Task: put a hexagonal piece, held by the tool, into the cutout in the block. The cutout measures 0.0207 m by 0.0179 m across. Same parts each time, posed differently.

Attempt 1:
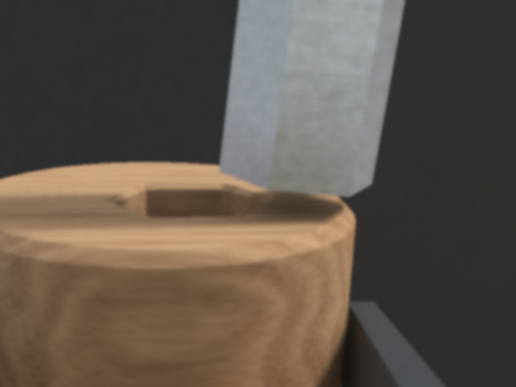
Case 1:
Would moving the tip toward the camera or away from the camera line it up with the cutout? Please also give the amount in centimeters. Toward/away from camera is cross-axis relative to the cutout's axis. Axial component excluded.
Away, 0.2 cm
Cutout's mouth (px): [190, 198]
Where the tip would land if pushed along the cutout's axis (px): [294, 205]

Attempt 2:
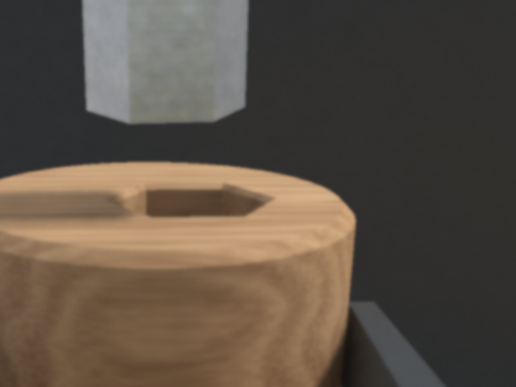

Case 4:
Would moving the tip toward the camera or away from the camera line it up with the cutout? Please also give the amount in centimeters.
Away, 0.3 cm
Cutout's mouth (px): [190, 198]
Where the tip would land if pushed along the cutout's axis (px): [165, 203]

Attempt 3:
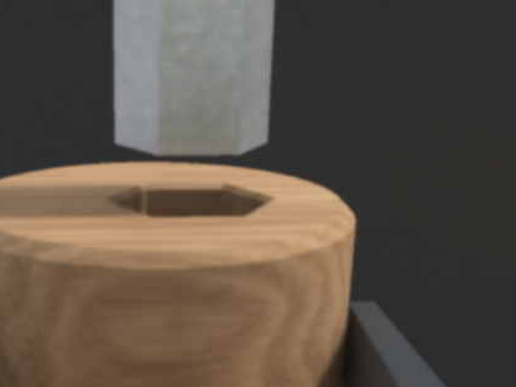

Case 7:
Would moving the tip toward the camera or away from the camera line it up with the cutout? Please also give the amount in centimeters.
0.0 cm
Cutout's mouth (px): [190, 198]
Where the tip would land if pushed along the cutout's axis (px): [190, 198]

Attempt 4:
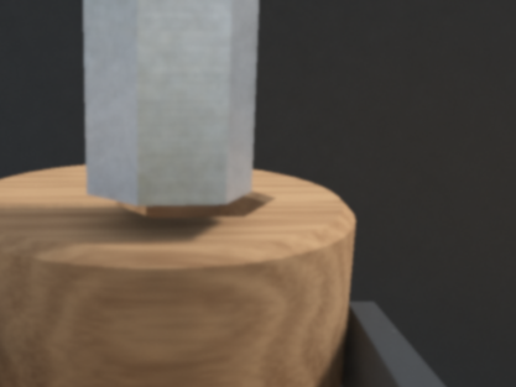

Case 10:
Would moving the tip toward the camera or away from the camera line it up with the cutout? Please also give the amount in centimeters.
Away, 1.3 cm
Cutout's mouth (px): [190, 198]
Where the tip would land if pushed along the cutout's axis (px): [169, 223]

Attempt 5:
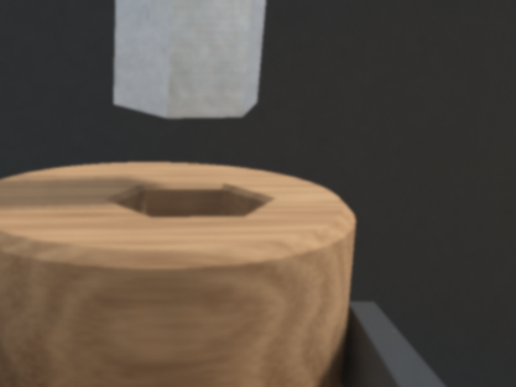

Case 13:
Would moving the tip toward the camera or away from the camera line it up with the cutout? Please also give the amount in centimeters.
Toward, 0.5 cm
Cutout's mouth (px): [190, 198]
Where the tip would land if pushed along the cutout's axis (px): [184, 189]

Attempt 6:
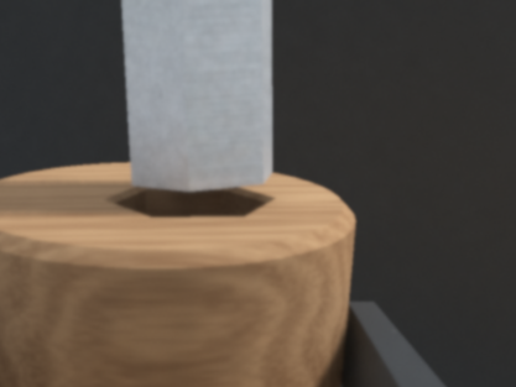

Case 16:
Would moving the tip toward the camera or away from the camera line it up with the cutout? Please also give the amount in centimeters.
Toward, 0.1 cm
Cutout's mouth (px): [190, 198]
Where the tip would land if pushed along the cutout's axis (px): [203, 196]

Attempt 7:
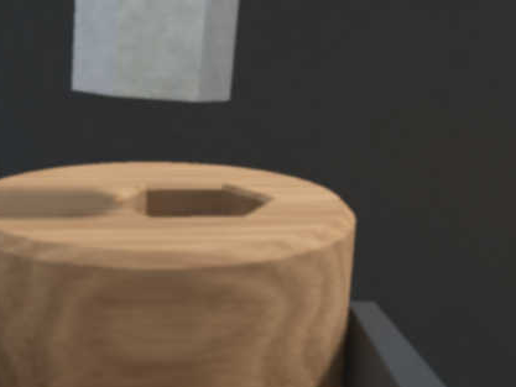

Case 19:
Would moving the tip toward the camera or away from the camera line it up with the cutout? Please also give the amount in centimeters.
Away, 0.2 cm
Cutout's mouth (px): [190, 198]
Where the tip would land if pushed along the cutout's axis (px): [150, 202]

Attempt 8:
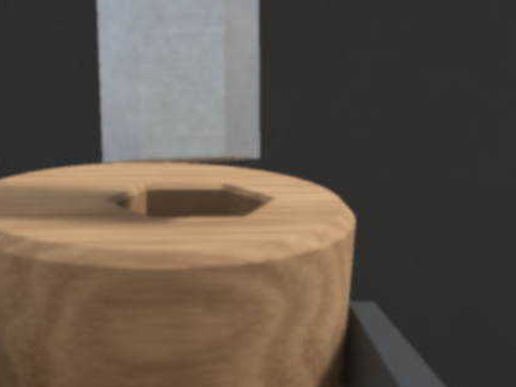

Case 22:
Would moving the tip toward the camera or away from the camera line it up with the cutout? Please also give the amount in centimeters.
Away, 0.4 cm
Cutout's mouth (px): [190, 198]
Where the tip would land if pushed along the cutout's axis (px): [180, 206]
